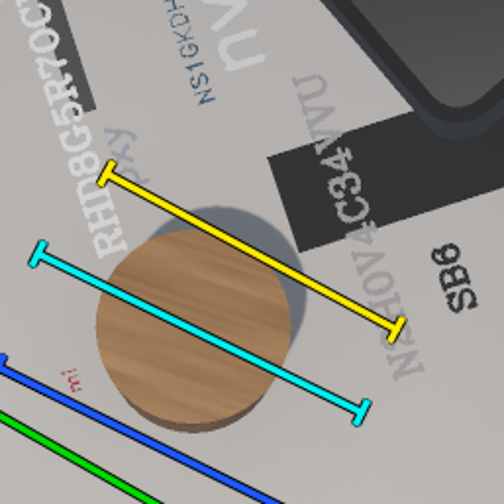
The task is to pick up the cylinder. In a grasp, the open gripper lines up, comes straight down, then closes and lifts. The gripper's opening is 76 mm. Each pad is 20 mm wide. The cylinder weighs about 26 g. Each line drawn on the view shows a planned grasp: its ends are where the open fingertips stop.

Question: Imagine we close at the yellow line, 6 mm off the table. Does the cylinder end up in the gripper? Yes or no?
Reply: No
